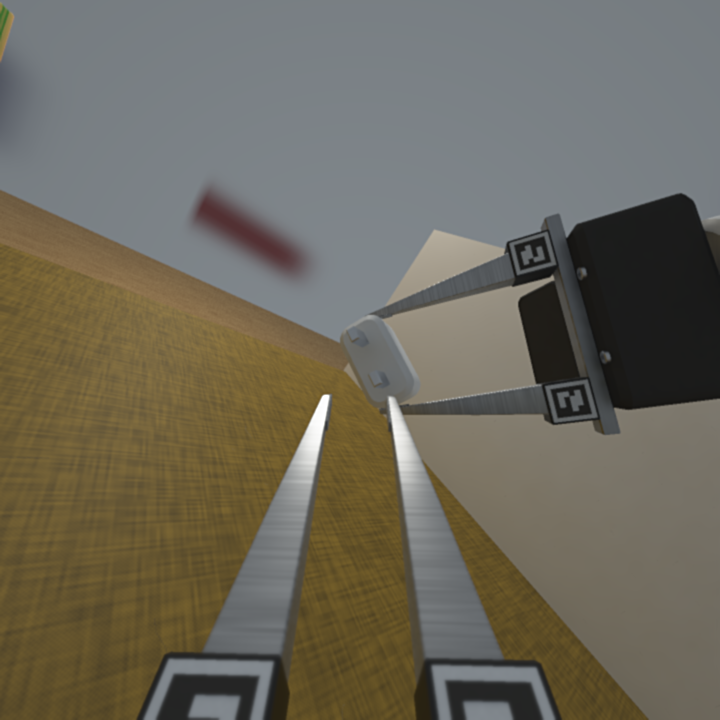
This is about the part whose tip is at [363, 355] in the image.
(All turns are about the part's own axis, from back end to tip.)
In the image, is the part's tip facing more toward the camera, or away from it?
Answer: toward

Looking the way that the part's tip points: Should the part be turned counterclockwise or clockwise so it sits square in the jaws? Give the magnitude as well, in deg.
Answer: 18° counterclockwise

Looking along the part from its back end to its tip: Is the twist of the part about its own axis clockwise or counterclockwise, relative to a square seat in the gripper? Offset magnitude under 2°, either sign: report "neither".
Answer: clockwise
